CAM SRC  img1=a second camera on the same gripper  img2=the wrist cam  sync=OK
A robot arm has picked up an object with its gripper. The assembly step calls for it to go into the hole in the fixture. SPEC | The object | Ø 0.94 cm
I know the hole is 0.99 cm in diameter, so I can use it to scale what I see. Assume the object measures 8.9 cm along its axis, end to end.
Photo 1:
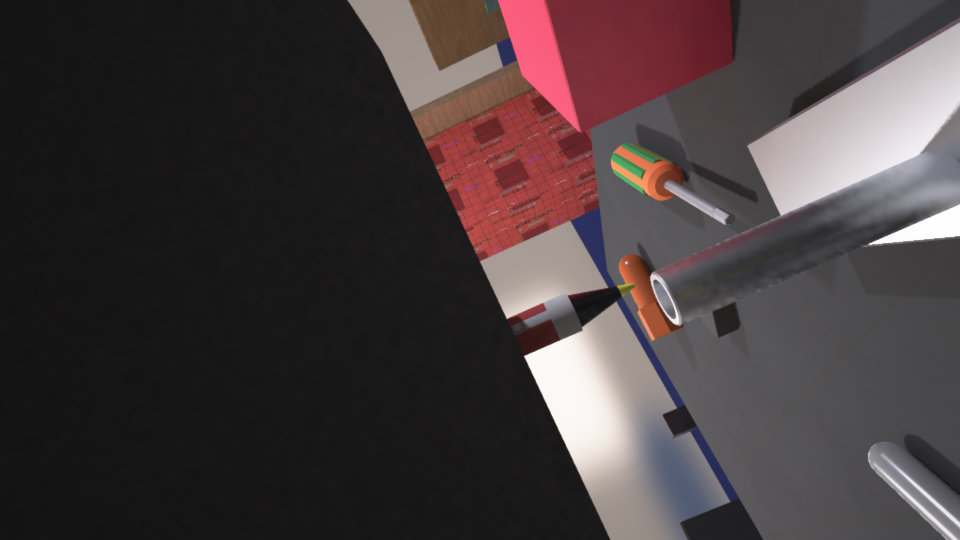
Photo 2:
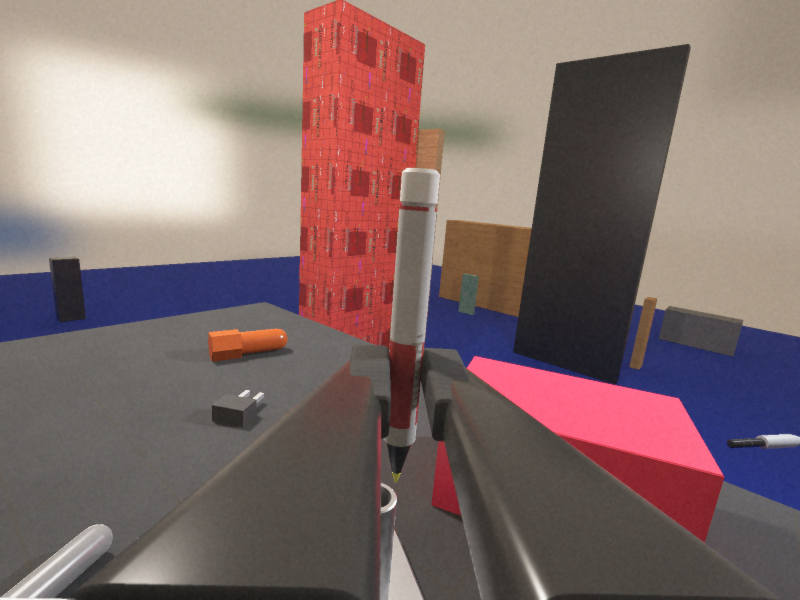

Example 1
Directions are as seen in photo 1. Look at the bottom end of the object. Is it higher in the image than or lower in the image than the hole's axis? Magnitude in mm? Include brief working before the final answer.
Leading end at x=634, y=285, hole at x=664, y=299
Gap along the axis ≈ 4.9 mm
Pushed straight in, it lands at x=654, y=276
Its miss has a component of 25.1 px toward the top of the picture
Scale that way ≈ 4.53 px/mm
Offset = 25.1 / 4.53 = 5.5 mm
Answer: higher, 5.5 mm

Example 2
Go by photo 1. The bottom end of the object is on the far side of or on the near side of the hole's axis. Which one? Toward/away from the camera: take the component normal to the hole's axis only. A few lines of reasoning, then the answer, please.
Photo 1: leading end at x=634, y=285, hole at x=664, y=299
Photo 2: leading end at x=395, y=481, hole at x=374, y=496
Let g be the gap along the axis, d the offset away from photo 1's camera, and s the offset downward in photo 1
s ≈ -5.5 mm
In photo 1 it looks 4.3 mm out along the axis: 0.97 g + 0.23 d + 0.01 s = 4.3
In photo 2 it looks 5.8 mm across the axis (right is positive): -0.43 d - 0.9 s = 5.8
Solving: g = 5.0 mm, d = -2.0 mm
Answer: near side
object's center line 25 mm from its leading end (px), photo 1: x=532, y=329
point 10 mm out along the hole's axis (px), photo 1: x=623, y=317
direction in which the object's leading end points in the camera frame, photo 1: [0.91, -0.41, -0.06]
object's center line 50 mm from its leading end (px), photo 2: x=408, y=320
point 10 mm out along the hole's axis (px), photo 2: x=376, y=466
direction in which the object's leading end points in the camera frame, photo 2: [-0.07, 0.97, 0.24]
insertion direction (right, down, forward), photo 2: [-0.08, 0.97, 0.24]
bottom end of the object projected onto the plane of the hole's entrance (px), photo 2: x=394, y=495

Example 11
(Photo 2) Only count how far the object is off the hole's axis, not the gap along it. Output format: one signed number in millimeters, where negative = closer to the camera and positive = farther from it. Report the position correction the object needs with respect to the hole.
-0.9

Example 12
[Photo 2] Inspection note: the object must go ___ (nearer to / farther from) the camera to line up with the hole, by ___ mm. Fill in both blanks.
Nearer to, 0.9 mm
